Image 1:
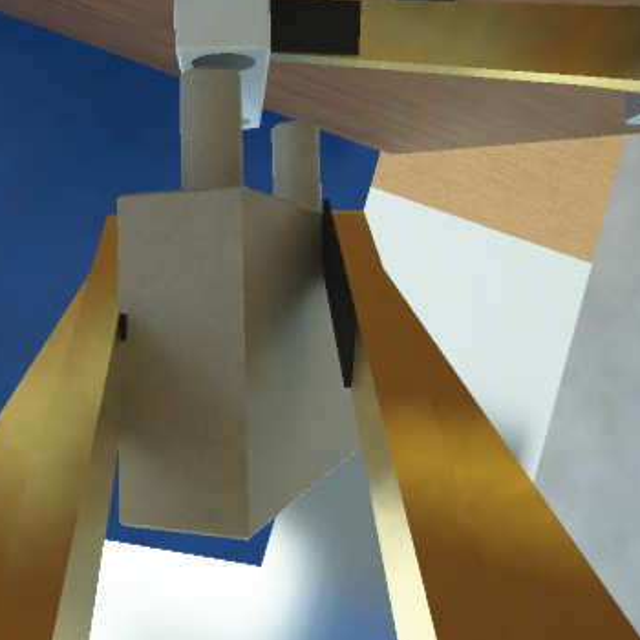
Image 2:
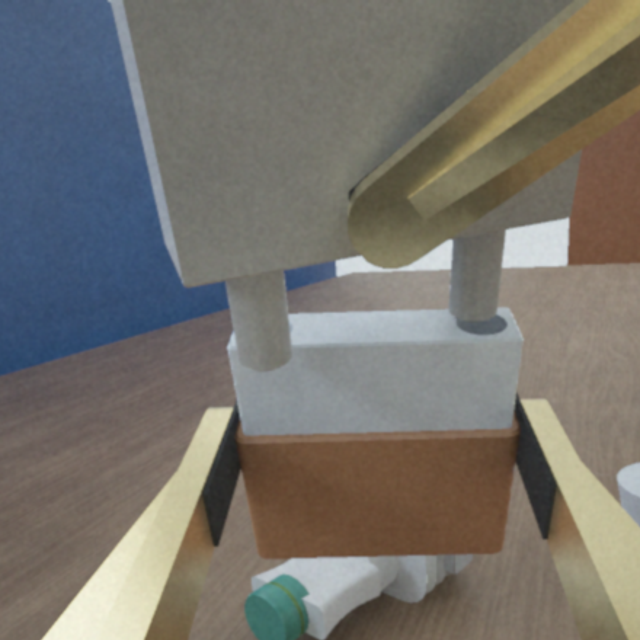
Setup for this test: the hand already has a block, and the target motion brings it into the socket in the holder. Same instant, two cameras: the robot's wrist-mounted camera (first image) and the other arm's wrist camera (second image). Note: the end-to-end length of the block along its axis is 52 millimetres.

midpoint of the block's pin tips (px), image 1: [258, 102]
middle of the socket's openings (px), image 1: [225, 97]
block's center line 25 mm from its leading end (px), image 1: [262, 278]
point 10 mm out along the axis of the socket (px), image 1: [226, 166]
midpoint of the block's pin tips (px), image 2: [375, 335]
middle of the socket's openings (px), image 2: [374, 326]
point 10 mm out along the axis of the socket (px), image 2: [372, 265]
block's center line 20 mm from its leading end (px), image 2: [372, 198]
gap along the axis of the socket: 0.9 mm
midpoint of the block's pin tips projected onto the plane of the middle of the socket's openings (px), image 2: [375, 340]
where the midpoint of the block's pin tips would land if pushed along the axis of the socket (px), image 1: [258, 96]
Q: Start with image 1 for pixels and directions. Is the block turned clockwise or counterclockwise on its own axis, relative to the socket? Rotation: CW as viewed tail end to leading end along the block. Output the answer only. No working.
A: counterclockwise
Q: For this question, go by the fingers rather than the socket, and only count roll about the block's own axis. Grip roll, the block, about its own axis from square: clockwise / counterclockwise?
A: counterclockwise
